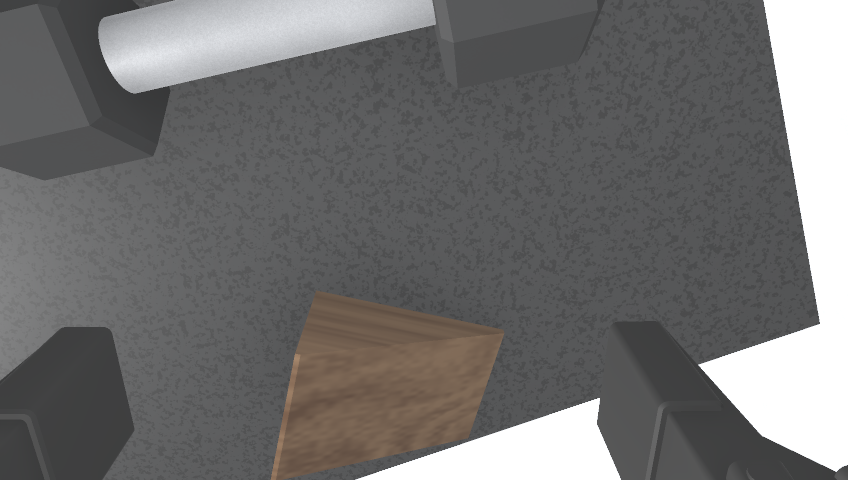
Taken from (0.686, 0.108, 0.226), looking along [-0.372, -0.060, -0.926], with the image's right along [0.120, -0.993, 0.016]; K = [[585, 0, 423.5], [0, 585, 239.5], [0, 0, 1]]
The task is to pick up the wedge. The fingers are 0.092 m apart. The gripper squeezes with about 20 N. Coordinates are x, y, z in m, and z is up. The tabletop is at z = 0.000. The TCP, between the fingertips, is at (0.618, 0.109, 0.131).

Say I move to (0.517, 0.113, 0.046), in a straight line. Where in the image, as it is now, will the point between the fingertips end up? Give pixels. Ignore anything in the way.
(351, 462)

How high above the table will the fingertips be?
0.046 m

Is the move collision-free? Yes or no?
Yes

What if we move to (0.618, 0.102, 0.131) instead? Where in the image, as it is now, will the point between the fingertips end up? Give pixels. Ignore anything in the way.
(402, 380)

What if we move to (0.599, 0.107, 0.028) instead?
(389, 255)

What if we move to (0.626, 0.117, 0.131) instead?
(327, 341)

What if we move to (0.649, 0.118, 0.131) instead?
(326, 226)
